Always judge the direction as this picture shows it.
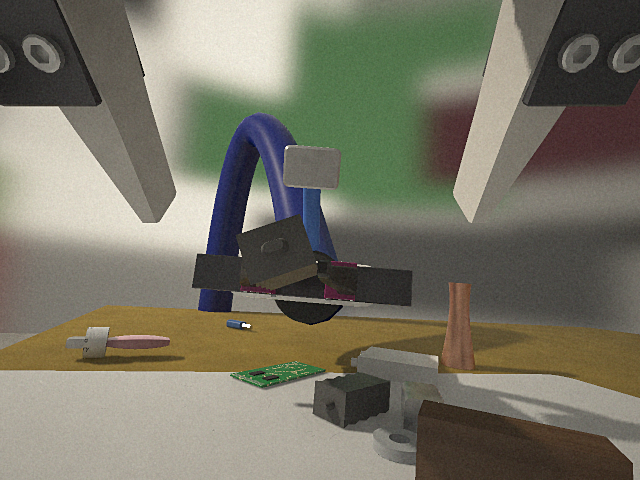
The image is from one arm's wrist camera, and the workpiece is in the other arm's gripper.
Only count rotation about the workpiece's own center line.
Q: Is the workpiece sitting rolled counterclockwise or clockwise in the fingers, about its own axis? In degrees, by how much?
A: 24 degrees counterclockwise
